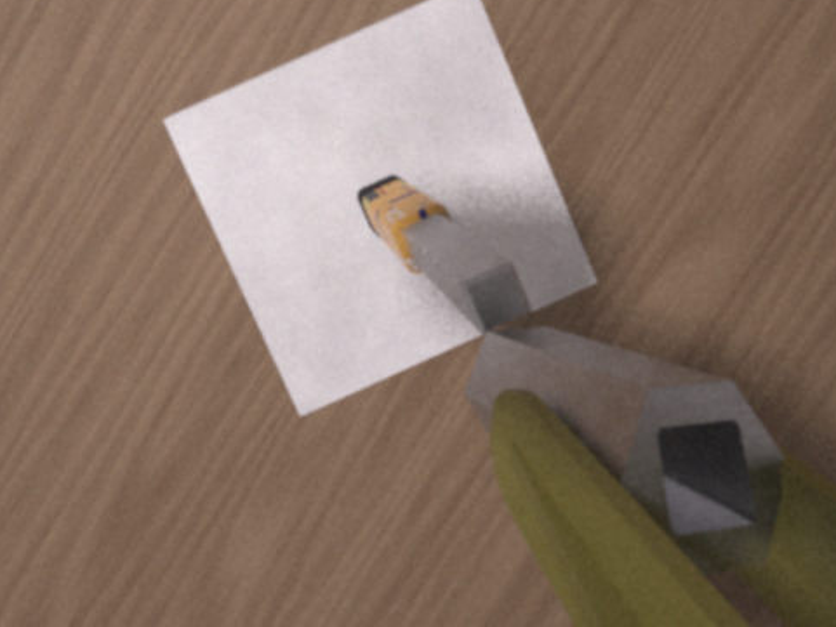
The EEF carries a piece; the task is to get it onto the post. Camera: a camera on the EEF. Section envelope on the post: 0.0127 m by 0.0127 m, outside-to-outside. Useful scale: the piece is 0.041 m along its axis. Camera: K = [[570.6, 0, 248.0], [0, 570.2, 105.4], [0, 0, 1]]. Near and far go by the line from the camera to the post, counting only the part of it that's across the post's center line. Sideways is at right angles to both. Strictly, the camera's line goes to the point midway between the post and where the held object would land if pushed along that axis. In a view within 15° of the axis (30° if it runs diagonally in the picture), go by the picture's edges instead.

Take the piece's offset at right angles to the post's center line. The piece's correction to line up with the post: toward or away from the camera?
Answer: Toward

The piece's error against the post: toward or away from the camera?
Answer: Away

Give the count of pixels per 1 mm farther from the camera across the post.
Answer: 4.4

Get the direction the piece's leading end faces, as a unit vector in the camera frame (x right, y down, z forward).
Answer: [-0.14, 0.19, 0.97]

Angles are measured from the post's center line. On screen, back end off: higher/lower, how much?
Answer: Higher, 15°

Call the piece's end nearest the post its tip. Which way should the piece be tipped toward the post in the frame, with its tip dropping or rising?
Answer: rising

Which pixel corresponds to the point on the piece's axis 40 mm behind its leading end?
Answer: (701, 473)

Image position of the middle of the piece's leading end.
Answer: (522, 387)

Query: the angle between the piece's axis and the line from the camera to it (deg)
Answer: 35°

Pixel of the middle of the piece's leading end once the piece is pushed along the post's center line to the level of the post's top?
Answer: (502, 366)

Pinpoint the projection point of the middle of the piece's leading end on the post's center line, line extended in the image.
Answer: (518, 316)

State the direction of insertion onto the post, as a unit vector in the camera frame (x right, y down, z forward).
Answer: [-0.03, -0.06, 1.00]

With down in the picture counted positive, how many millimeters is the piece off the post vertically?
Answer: 10 mm

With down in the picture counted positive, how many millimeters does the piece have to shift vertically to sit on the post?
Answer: -10 mm

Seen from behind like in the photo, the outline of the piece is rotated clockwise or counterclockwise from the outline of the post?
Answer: clockwise

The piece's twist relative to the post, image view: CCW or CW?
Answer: CW

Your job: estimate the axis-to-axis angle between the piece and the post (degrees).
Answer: 16°

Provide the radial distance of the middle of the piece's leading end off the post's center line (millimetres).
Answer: 15 mm
